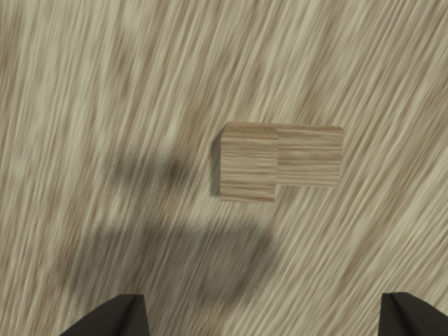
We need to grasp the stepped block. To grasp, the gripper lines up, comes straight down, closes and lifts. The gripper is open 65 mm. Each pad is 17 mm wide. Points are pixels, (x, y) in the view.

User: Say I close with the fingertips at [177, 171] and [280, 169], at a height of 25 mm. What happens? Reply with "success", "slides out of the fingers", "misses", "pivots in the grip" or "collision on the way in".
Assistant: success
